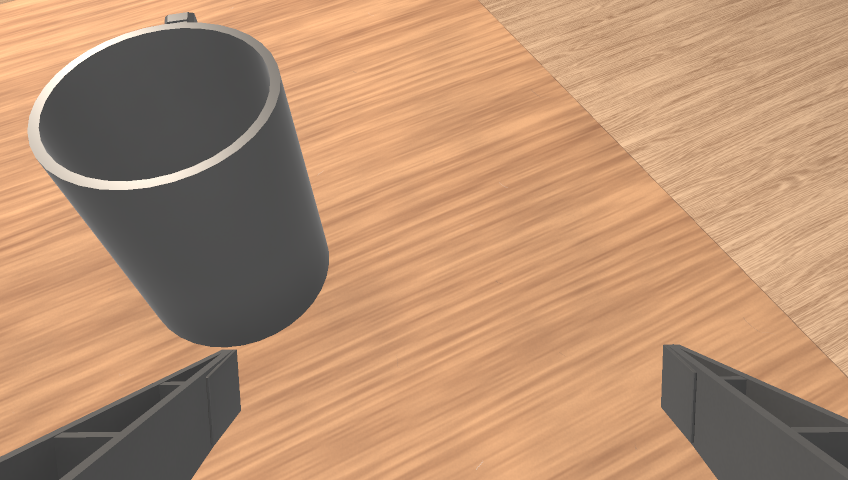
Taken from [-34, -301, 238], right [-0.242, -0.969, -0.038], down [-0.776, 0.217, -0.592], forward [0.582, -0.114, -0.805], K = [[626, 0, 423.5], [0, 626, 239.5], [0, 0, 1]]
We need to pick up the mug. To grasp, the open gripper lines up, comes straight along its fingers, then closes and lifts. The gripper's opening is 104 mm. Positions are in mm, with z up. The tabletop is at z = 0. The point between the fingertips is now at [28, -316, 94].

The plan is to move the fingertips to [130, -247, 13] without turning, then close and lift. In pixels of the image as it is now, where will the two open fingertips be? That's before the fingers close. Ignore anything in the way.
[114, 281] and [352, 277]

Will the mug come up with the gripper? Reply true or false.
true
